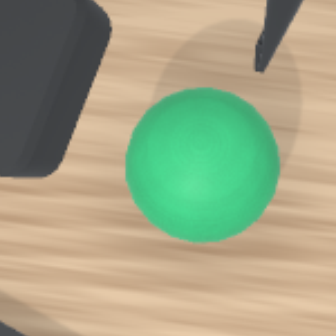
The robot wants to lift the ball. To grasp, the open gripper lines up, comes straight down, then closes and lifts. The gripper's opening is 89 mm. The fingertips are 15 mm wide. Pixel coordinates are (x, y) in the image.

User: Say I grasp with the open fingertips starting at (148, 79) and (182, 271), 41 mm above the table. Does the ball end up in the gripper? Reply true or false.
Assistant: true
